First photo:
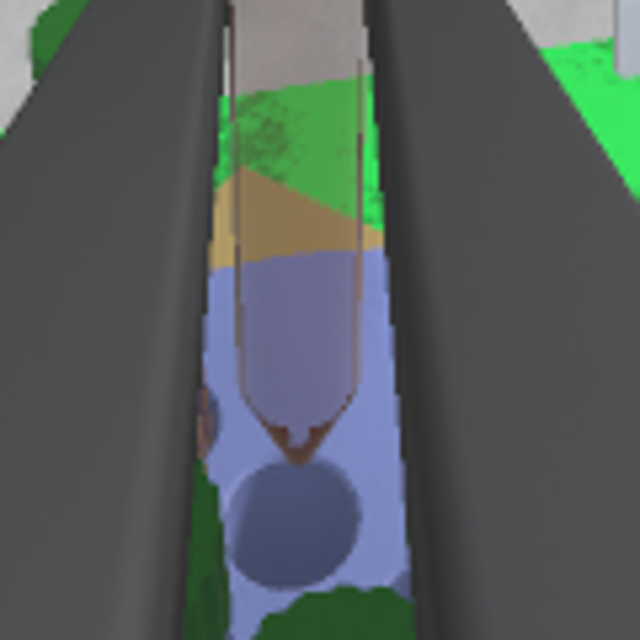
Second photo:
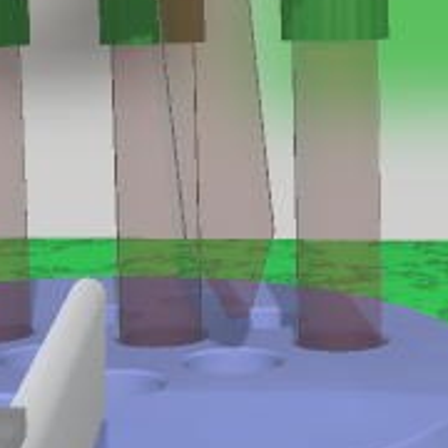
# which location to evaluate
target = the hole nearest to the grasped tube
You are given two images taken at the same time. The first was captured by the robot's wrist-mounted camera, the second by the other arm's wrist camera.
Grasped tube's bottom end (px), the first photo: [298, 451]
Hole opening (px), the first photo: [289, 517]
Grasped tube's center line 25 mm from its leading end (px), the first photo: [298, 297]
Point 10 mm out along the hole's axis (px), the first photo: [283, 454]
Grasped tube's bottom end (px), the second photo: [238, 315]
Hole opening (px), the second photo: [232, 360]
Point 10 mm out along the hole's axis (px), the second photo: [231, 302]
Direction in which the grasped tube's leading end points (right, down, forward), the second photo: [0.11, 0.98, 0.14]
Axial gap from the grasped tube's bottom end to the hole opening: 8.2 mm
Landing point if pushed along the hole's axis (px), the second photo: [239, 363]
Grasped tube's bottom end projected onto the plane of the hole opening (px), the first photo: [303, 502]
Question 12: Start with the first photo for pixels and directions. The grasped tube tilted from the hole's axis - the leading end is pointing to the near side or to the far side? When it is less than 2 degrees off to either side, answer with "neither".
Far side
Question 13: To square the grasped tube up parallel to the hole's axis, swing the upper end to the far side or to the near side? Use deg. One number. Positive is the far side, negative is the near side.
4
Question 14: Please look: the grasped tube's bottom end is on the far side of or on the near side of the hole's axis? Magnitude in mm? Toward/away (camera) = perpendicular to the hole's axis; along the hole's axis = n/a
1.7 mm to the far side
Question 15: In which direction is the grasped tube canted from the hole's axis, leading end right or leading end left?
Left
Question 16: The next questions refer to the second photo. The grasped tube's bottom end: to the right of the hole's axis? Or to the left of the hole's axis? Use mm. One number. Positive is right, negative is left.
1.2
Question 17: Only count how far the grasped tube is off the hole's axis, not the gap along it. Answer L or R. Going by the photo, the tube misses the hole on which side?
R
